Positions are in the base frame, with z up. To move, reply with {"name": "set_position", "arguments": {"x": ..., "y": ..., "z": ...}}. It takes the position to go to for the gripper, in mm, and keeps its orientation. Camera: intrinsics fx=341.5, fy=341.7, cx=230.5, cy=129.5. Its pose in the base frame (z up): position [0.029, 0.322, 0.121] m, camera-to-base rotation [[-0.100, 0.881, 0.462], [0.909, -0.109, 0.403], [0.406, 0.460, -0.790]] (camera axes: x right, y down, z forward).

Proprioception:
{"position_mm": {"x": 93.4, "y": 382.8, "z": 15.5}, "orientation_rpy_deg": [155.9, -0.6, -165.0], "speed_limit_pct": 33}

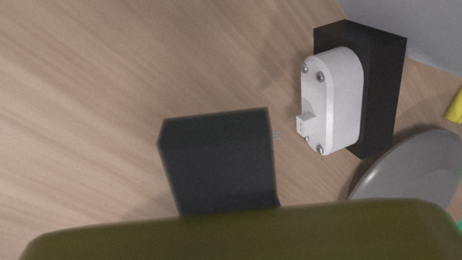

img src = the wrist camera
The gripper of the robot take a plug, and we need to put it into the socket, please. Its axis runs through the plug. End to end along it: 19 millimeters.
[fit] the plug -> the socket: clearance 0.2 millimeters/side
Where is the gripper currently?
{"x": 93.4, "y": 382.8, "z": 15.5}

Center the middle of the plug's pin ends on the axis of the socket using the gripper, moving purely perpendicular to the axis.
{"name": "set_position", "arguments": {"x": 94.6, "y": 383.1, "z": 13.9}}

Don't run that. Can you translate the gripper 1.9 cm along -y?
{"name": "set_position", "arguments": {"x": 93.4, "y": 363.8, "z": 15.5}}
